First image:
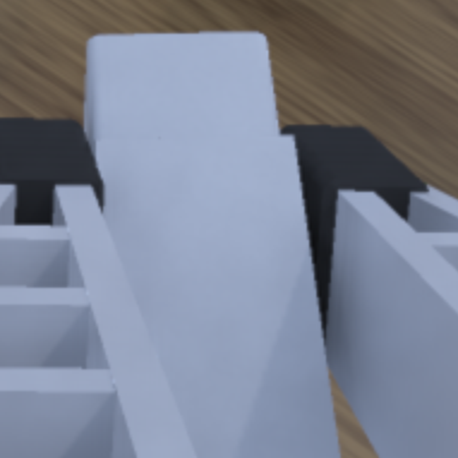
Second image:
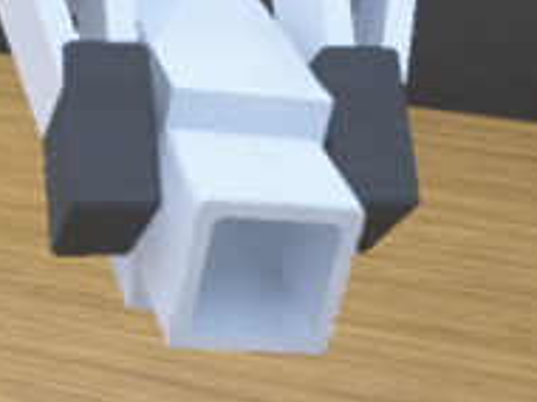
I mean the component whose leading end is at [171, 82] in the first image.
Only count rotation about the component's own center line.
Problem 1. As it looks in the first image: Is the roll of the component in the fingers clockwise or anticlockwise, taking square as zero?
anticlockwise
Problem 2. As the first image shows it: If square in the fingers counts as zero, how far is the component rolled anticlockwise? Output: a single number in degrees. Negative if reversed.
5
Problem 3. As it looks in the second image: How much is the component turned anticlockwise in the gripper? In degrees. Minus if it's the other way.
-5
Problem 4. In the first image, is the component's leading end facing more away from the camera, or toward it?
away
